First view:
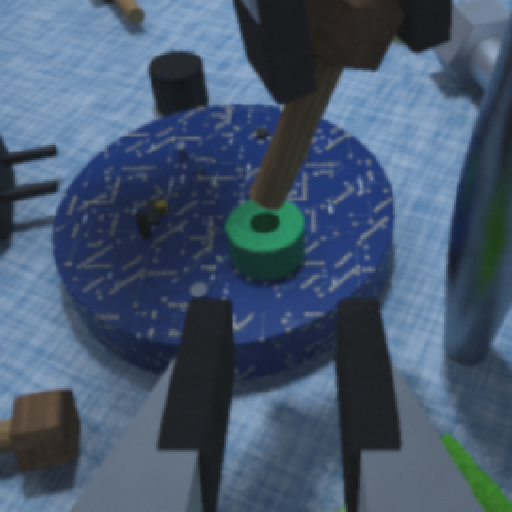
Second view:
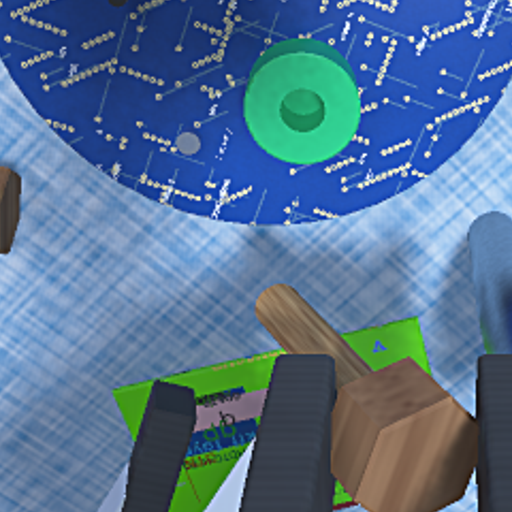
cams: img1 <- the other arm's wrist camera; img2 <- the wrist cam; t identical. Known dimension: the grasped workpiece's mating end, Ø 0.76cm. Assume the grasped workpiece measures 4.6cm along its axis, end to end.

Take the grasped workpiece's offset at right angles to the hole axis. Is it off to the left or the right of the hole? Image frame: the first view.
right
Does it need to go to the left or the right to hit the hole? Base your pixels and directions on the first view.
left
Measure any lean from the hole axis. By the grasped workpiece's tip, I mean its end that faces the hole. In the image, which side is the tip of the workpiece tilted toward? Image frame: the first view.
Left
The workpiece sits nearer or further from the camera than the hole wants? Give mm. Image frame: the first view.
Nearer, 23 mm.
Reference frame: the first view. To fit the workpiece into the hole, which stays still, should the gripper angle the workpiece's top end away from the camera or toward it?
Angle the top end 6.8 degrees toward the camera.
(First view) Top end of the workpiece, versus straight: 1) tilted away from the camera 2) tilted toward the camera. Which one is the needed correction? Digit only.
2
